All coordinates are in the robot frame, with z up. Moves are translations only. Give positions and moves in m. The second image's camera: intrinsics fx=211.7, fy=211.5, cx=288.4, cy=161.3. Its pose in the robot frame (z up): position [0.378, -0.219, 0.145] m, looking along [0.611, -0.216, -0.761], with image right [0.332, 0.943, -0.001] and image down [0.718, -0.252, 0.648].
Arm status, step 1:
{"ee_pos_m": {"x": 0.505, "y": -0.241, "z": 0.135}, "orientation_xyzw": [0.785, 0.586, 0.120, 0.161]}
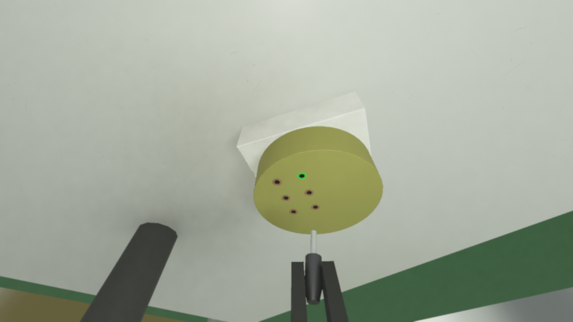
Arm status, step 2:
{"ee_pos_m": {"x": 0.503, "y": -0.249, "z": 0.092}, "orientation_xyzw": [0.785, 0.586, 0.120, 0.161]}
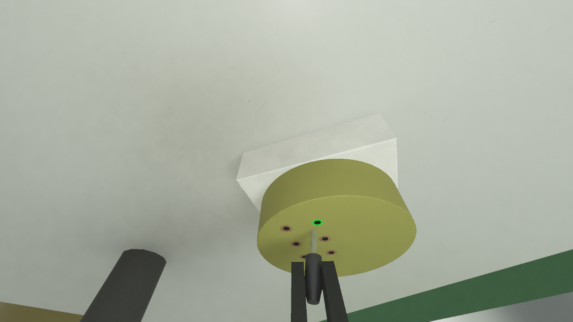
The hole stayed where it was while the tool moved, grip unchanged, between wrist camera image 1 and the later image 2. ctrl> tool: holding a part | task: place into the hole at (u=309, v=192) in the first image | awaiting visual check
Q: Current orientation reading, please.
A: [0.785, 0.586, 0.120, 0.161]
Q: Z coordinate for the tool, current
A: 0.092
